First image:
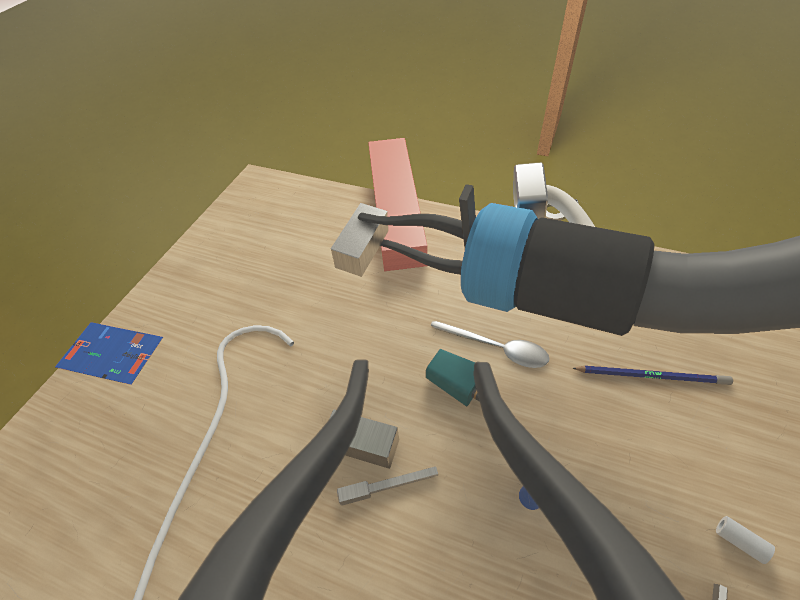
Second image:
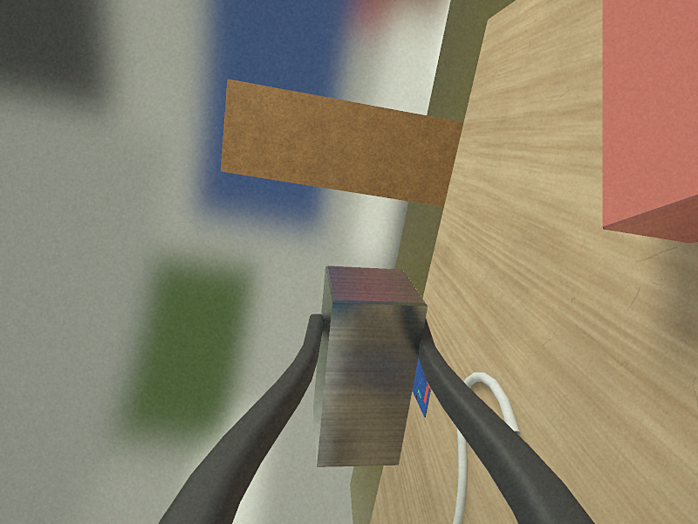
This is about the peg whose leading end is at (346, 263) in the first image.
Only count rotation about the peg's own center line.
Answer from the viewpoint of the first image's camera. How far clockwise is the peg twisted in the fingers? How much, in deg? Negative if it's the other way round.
+8.3

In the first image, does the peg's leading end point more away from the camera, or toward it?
Toward

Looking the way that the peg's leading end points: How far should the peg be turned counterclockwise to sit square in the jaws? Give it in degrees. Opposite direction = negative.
-8.3

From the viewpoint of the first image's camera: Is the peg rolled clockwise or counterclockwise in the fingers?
Clockwise
